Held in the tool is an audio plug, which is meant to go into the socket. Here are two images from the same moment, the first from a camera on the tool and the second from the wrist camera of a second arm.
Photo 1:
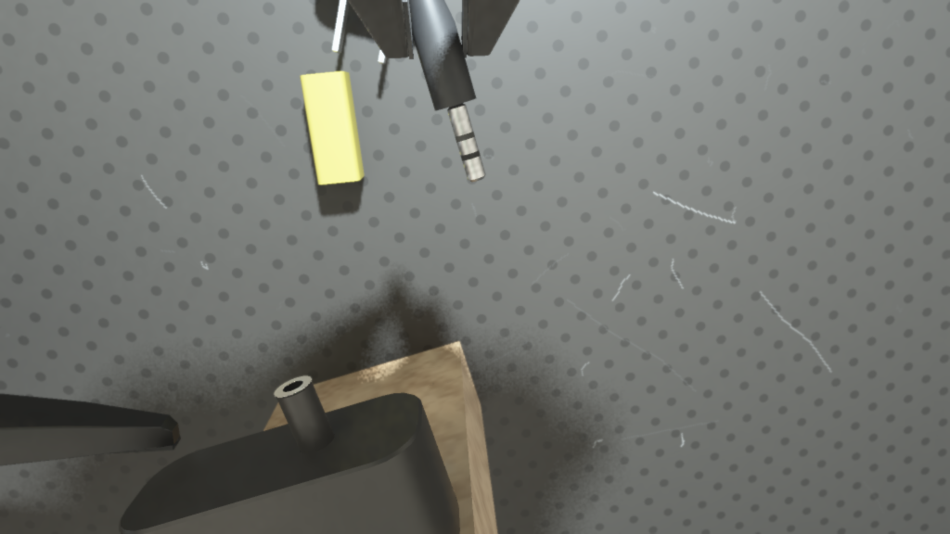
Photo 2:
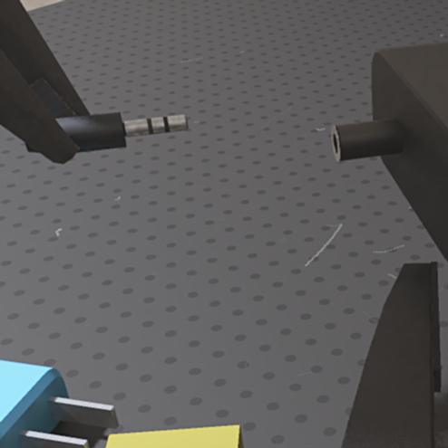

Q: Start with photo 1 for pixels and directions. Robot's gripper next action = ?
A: Shift the audio plug 44.3 mm to the left and 1.8 mm nearer to the camera. Then push it straight in.
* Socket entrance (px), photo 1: [293, 386]
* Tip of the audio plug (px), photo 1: [477, 179]
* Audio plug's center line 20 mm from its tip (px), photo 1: [445, 70]
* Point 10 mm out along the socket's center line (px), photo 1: [272, 338]
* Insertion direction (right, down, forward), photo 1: [0.28, 0.92, 0.28]
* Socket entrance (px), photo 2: [335, 143]
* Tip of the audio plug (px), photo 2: [187, 122]
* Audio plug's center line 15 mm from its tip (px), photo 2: [118, 130]
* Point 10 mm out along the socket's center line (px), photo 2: [283, 150]
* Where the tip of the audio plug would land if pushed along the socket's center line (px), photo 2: [296, 109]
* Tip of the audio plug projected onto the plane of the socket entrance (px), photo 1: [513, 300]
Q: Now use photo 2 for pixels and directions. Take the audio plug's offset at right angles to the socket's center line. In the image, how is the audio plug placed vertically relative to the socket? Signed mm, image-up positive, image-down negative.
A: +7.8 mm
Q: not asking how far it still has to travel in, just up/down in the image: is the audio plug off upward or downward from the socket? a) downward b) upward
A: b
